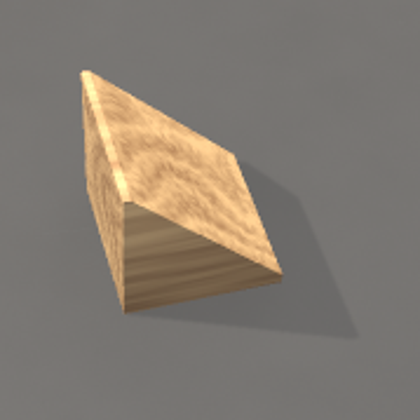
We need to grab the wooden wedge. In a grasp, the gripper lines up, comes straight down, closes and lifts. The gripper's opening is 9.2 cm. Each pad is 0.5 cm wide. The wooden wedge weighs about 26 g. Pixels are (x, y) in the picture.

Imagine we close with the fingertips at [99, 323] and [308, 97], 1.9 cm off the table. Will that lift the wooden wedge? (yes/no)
no
